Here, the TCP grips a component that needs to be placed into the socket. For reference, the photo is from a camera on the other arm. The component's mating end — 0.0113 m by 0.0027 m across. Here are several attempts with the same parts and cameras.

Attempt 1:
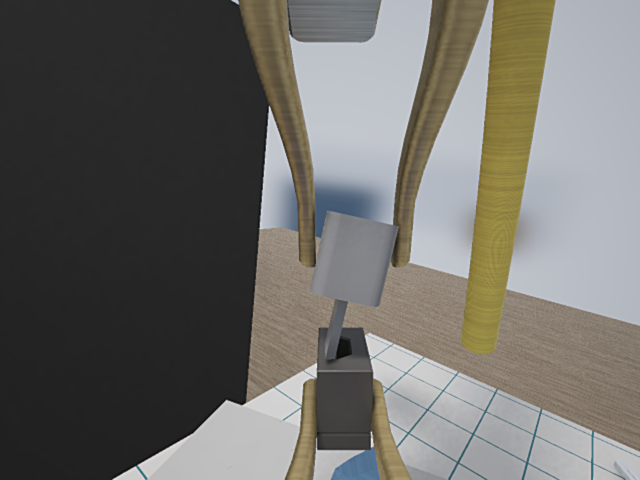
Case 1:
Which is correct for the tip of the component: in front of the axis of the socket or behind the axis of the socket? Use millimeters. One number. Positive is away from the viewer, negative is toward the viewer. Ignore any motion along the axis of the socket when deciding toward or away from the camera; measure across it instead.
-5.3
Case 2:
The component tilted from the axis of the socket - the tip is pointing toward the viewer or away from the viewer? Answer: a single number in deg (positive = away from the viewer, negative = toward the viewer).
-8
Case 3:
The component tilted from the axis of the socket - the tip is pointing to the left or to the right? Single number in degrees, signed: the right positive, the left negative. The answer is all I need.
-12
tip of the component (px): (329, 352)
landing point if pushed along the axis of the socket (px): (329, 355)

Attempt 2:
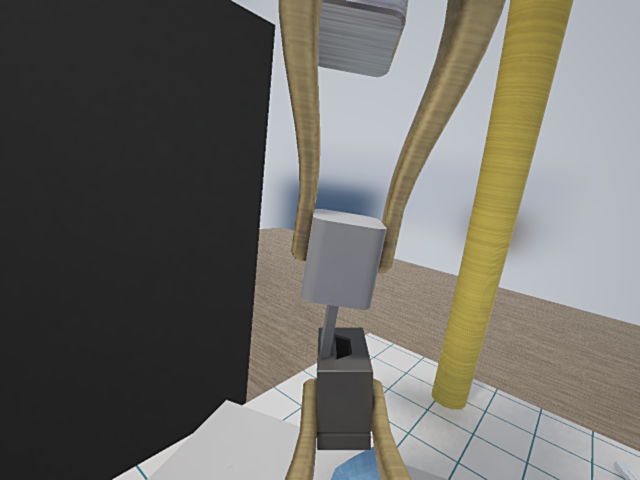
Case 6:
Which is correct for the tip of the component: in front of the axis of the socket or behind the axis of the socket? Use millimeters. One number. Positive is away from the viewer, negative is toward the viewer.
-2.7
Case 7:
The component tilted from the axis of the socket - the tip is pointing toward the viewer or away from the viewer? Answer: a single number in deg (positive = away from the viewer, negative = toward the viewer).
0
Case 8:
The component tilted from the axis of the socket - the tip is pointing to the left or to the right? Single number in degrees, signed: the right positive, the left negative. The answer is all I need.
-9
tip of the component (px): (324, 348)
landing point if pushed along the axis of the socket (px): (324, 350)

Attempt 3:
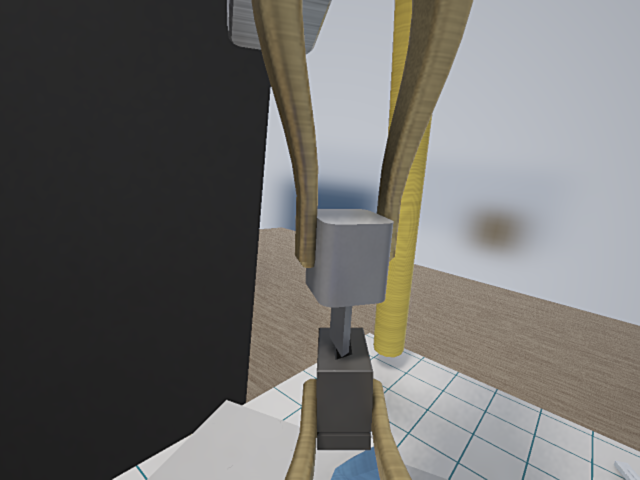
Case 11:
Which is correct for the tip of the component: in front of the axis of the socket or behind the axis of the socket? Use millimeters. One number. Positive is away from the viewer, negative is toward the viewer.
-1.7
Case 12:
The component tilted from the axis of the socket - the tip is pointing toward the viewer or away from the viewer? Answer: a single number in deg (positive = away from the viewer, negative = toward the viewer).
3
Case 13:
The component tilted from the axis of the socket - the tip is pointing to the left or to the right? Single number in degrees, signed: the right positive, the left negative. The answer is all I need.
-3
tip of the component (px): (339, 346)
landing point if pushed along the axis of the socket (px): (339, 348)

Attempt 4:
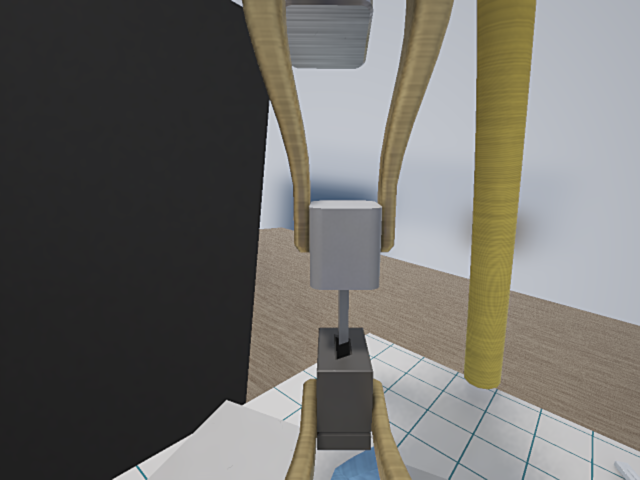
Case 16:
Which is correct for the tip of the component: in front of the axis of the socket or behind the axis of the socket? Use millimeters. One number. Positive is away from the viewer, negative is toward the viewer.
0.0
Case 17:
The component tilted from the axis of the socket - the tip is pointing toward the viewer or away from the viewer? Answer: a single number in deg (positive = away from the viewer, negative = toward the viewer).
0
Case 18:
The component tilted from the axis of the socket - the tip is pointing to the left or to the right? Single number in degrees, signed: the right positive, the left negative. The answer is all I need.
0
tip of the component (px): (342, 335)
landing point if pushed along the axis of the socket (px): (342, 346)

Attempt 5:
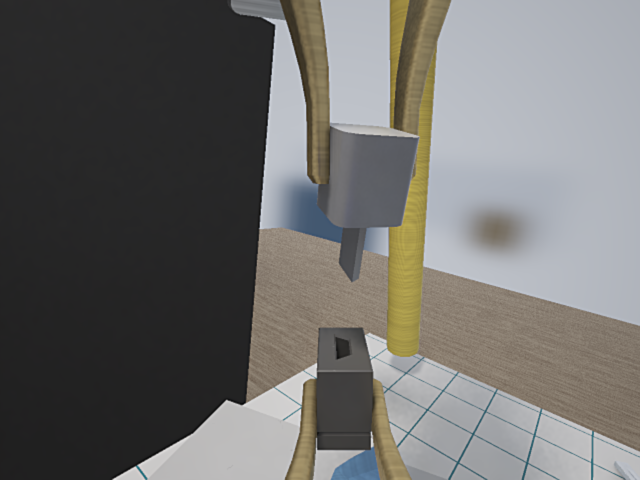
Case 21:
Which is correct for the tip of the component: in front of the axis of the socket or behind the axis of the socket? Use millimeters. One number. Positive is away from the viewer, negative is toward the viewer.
0.2
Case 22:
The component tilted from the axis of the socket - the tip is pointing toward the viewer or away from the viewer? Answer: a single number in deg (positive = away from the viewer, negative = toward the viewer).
12
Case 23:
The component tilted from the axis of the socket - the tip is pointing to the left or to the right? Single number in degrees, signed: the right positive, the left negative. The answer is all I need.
-6
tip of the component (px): (349, 272)
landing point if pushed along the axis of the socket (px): (348, 346)

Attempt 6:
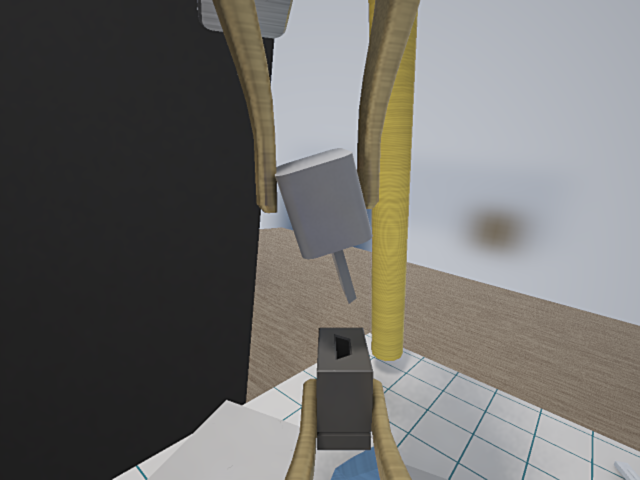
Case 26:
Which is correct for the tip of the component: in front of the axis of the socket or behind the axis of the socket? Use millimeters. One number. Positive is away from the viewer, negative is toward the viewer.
-0.2
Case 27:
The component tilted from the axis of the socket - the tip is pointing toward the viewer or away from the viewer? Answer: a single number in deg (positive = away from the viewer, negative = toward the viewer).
10
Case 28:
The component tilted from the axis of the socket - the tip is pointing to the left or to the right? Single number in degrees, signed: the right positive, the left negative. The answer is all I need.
15
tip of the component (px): (349, 293)
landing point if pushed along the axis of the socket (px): (348, 346)

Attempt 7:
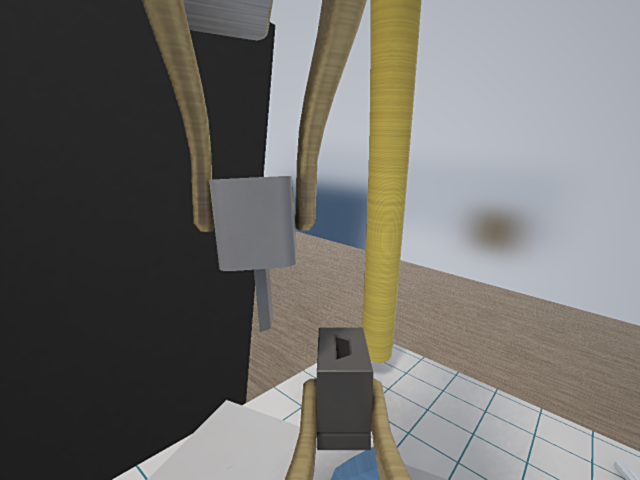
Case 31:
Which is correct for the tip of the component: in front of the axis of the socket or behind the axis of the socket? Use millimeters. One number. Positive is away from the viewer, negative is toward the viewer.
-5.5
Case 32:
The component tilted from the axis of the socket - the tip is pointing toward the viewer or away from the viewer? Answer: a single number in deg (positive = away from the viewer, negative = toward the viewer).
-1
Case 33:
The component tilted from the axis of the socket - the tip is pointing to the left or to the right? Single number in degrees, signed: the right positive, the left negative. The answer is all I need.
3
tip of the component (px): (267, 323)
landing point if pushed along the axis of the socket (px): (268, 358)

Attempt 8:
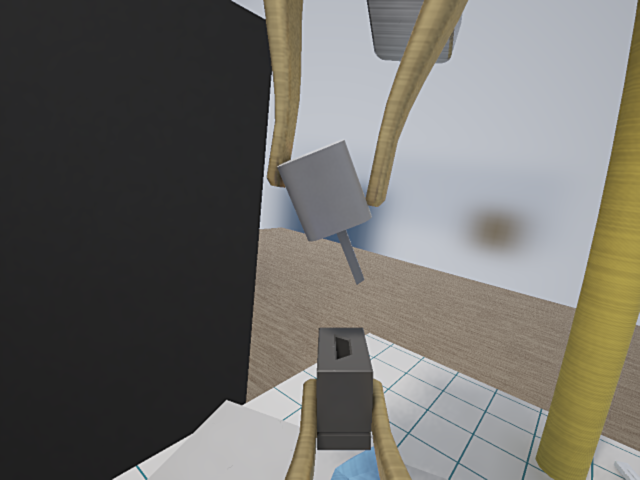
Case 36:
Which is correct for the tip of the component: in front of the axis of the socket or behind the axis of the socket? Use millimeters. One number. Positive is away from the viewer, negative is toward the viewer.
6.4
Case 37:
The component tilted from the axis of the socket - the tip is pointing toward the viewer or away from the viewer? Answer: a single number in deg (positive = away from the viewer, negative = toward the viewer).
6
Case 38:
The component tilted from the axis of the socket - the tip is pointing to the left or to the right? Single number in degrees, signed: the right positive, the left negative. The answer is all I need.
21
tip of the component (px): (358, 276)
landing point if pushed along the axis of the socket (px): (357, 336)
